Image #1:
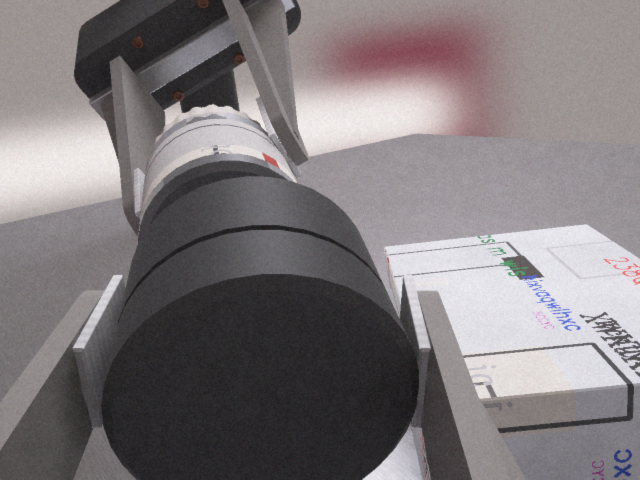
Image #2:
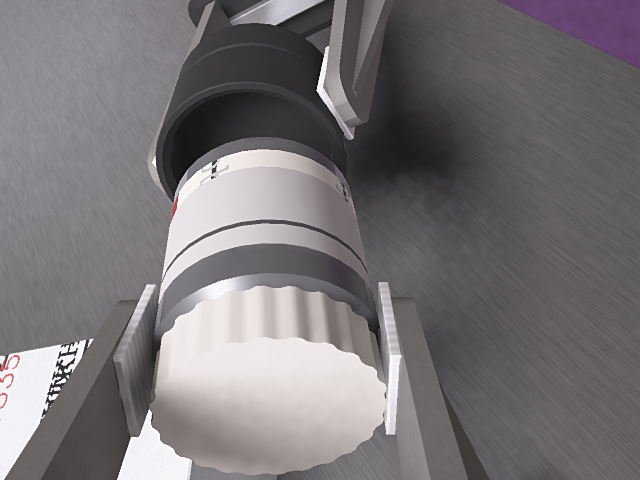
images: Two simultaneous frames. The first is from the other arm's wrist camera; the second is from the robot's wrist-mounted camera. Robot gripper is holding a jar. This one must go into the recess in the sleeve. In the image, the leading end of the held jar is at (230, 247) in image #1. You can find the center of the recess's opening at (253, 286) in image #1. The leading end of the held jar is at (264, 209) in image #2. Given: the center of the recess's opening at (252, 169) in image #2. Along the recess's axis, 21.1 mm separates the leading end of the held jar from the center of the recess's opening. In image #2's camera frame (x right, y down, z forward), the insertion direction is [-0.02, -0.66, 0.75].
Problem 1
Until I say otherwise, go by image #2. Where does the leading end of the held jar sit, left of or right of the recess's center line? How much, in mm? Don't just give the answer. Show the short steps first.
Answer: Leading end at (264, 209), recess at (252, 169)
Gap along the axis ≈ 21.1 mm
Pushed straight in, it lands at (267, 164)
Its miss has a component of 14.8 px right
Scale that way ≈ 3.43 px/mm
Offset = 14.8 / 3.43 = 4.3 mm
=> right, 4.3 mm
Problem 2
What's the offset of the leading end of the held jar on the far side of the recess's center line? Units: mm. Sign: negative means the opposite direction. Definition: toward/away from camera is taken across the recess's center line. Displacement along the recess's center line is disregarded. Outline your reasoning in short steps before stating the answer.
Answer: Image #2: leading end at (264, 209), recess at (252, 169)
Image #1: leading end at (230, 247), recess at (253, 286)
Let g be the gap along the axis, d the offset away from image #2's camera, and s the offset to the right in image #2
s ≈ 4.3 mm
In image #2 it looks 10.0 mm out along the axis: 0.57 g + 0.82 d - 0.02 s = 10.0
In image #1 it looks 10.9 mm out along the axis: 0.54 g - 0.69 d - 0.48 s = 10.9
Solving: g = 21.0 mm, d = -2.3 mm
=> -2.3
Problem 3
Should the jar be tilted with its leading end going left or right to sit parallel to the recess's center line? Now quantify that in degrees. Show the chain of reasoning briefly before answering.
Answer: Leading end at (264, 209)
50 mm back along its center line: (269, 359)
If it were straight, that would be at (252, 360)
The difference has a component of 16.1 px right
At about 4.9 px/mm, that's 16.1 / 4.9 = 3.3 mm
Its back end leans asin(3.3 / 50) = 4° that way, so its leading end points left
=> right, 4 degrees
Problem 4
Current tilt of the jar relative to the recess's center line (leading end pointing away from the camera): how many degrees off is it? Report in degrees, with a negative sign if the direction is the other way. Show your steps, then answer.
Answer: Leading end at (264, 209)
50 mm back along its center line: (269, 359)
If it were straight, that would be at (252, 360)
The difference has a component of 1.9 px closer to the camera
At about 3.07 px/mm, that's 1.9 / 3.07 = 0.6 mm
Its back end leans asin(0.6 / 50) = 1° that way, so its leading end points farther from the camera
=> 1
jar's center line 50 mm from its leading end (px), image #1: (217, 180)
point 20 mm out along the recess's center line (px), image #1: (248, 245)
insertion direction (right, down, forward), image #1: [0.15, 0.47, -0.87]
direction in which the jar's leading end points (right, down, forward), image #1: [0.21, 0.44, -0.87]
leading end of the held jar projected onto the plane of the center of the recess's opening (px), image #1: (232, 291)
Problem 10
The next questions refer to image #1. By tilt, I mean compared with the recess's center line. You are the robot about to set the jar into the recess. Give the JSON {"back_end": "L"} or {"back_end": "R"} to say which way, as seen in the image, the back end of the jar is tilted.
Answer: {"back_end": "L"}
